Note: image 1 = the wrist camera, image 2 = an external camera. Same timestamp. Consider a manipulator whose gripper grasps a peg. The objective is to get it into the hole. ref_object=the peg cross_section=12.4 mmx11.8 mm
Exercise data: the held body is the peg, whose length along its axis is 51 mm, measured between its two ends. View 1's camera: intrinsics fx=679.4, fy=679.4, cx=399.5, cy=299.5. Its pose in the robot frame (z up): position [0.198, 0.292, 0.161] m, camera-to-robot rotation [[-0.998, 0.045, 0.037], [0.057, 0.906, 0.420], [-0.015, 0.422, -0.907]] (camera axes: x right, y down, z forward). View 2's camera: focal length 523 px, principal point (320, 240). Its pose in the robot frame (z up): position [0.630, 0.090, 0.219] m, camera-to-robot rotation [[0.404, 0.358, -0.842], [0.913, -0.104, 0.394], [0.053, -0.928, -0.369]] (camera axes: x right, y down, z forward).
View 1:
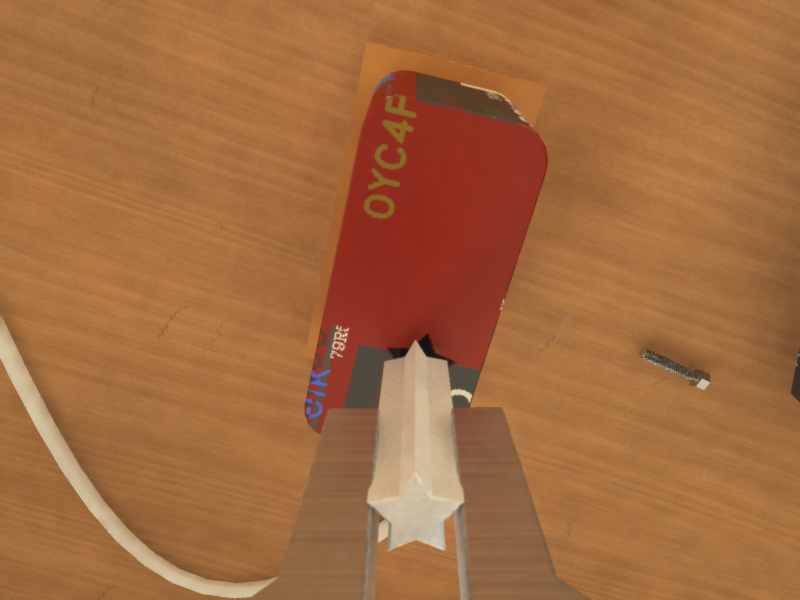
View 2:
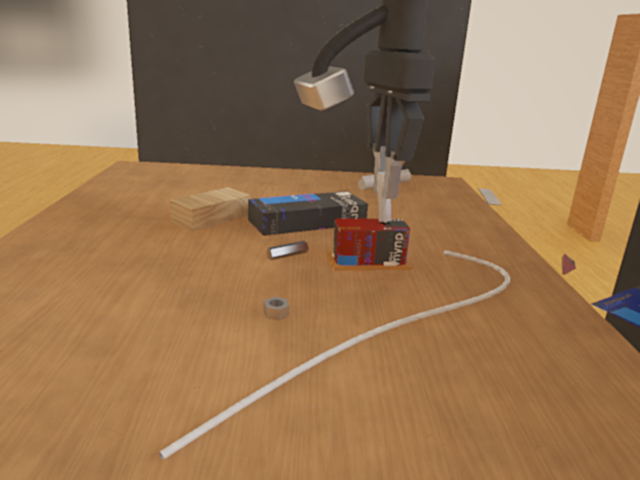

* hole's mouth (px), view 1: (419, 364)
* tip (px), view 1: (415, 369)
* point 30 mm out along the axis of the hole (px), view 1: (421, 458)
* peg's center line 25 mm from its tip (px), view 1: (415, 426)
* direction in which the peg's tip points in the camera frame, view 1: [0.02, -0.27, 0.96]
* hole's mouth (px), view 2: (384, 222)
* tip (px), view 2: (384, 220)
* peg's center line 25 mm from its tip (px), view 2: (383, 197)
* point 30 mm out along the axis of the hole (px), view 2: (387, 194)
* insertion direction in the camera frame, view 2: [-0.05, 0.93, 0.37]
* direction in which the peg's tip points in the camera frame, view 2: [0.09, 0.90, 0.43]
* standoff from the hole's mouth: 2.9 mm
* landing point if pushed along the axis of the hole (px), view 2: (384, 223)
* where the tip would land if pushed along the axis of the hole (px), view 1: (415, 362)
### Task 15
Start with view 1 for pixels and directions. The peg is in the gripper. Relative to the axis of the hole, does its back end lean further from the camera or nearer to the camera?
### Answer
nearer
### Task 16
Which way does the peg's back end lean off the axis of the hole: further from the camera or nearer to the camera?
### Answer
nearer
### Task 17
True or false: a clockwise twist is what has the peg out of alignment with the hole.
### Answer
False
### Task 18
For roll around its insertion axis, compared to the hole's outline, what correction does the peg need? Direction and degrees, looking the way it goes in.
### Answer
Clockwise 14°
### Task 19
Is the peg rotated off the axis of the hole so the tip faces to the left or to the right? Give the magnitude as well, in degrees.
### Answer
0°
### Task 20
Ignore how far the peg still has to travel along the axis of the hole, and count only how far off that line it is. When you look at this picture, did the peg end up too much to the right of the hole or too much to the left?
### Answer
left
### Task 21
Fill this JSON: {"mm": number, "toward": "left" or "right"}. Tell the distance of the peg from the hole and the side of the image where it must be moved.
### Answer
{"mm": 0.7, "toward": "right"}
